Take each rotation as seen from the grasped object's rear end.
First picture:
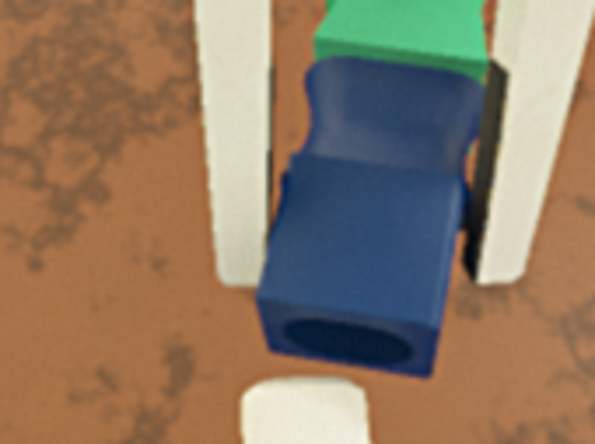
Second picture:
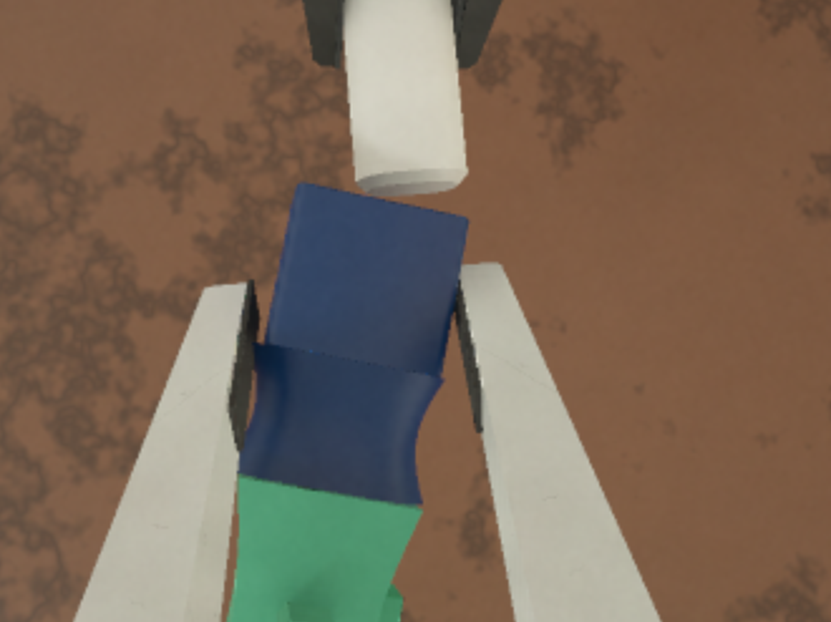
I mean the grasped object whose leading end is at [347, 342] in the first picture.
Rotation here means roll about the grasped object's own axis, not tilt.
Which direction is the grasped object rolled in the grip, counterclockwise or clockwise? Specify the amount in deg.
clockwise, 9°

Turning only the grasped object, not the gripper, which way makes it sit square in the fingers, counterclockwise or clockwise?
counterclockwise
